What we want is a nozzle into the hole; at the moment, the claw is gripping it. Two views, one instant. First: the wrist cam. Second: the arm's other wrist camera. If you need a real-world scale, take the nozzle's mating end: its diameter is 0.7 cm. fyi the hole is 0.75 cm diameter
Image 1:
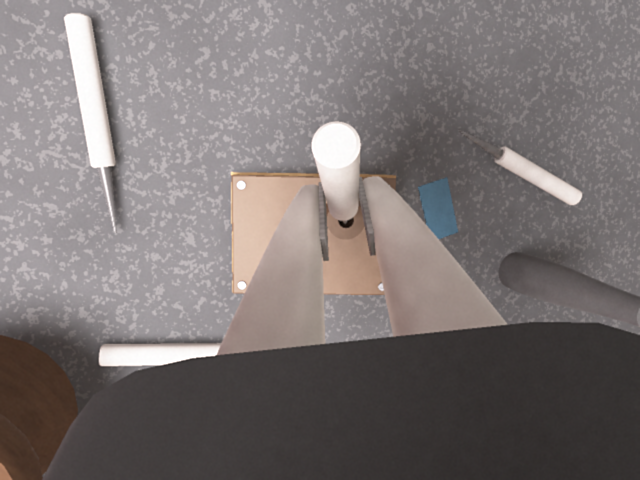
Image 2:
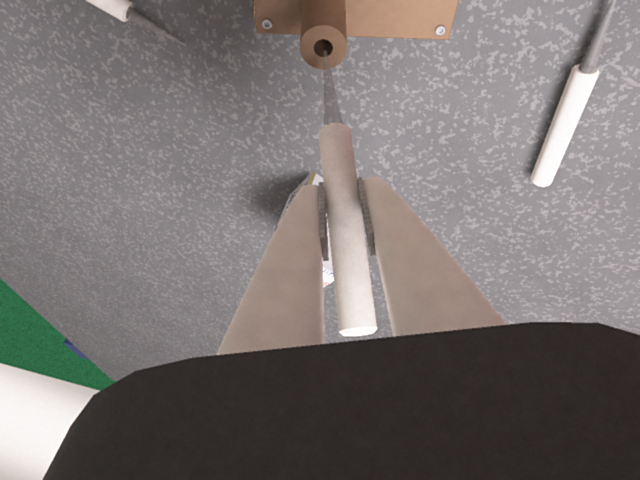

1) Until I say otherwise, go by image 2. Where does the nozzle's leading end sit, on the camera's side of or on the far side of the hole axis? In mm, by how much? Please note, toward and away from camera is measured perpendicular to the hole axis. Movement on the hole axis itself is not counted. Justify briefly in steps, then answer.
Leading end at (325, 51), hole at (323, 48)
Gap along the axis ≈ 3.2 mm
Pushed straight in, it lands at (325, 47)
Its miss has a component of 0.9 px towards the camera
Scale that way ≈ 2.4 px/mm
Offset = 0.9 / 2.4 = 0.4 mm
=> camera's side, 0.4 mm

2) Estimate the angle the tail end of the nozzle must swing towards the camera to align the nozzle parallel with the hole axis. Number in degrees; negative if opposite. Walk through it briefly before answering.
If it were straight, the nozzle would be seen about 31° from end-on
It's seen about 49° from end-on
Its tail end leans 49 - 31 = 18° away from the camera, so its leading end points towards the camera
=> 18

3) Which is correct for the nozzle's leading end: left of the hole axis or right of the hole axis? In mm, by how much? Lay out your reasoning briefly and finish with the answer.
Leading end at (325, 51), hole at (323, 48)
Gap along the axis ≈ 3.2 mm
Pushed straight in, it lands at (325, 47)
Its miss has a component of 1.8 px right
Scale that way ≈ 2.57 px/mm
Offset = 1.8 / 2.57 = 0.7 mm
=> right, 0.7 mm
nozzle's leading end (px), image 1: (345, 222)
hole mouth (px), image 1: (346, 220)
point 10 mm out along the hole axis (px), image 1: (348, 223)
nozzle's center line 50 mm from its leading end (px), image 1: (342, 197)
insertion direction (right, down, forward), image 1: [-0.03, -0.16, 0.99]
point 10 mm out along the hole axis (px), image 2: (323, 62)
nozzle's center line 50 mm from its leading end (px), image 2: (338, 167)
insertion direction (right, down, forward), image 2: [0.01, -0.80, 0.60]
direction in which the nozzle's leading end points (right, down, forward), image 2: [-0.09, -0.94, 0.33]
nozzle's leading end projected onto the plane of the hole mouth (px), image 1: (344, 221)
